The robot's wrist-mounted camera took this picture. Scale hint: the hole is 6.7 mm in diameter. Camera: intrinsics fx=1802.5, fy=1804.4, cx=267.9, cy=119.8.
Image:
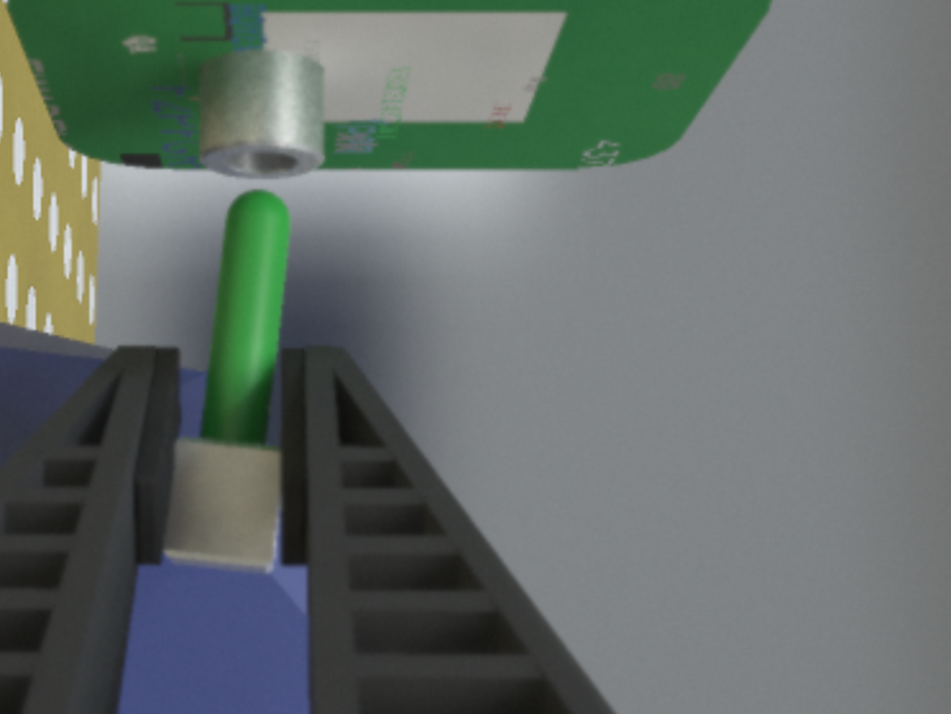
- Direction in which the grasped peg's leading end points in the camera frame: [0.11, -0.95, 0.30]
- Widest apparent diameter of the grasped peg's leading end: 29 px
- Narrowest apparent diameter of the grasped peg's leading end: 8 px
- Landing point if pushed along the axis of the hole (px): (261, 162)
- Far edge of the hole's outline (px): (261, 172)
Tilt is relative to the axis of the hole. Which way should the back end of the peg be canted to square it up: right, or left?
It should be canted right.
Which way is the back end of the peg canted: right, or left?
It's canted left.
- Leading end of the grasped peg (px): (261, 191)
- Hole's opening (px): (261, 162)
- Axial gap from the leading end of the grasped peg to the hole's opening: 2.8 mm
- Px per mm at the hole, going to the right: 10.6
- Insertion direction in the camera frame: [0.01, -0.95, 0.31]
